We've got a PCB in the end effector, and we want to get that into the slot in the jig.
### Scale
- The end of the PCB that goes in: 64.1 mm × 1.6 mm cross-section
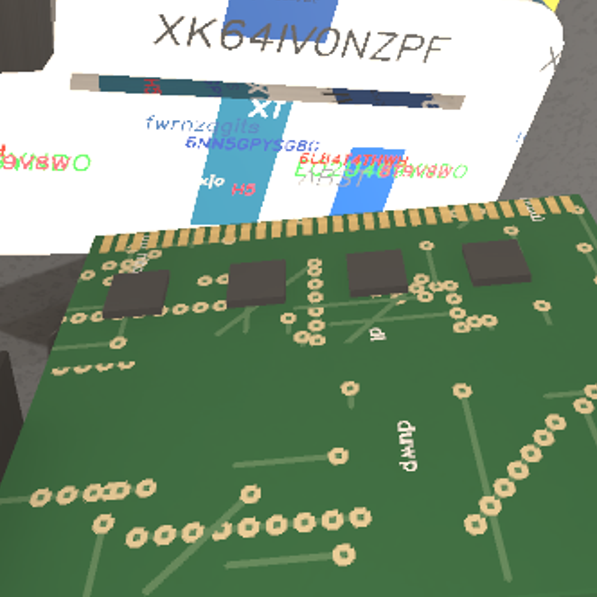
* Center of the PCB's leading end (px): (338, 219)
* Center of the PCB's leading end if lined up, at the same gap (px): (327, 222)
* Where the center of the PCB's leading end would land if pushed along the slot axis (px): (291, 90)
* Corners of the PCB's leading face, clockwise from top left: (103, 234), (570, 193), (570, 204), (105, 244)

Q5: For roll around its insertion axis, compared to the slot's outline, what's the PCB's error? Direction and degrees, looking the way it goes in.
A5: Counterclockwise 18°

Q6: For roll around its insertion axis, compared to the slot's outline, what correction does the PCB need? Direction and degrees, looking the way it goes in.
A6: Clockwise 18°
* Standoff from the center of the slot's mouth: 28.0 mm

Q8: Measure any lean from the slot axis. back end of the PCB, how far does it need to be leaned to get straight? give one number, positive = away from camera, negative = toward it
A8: +16°
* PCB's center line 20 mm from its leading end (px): (346, 324)
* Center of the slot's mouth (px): (282, 93)
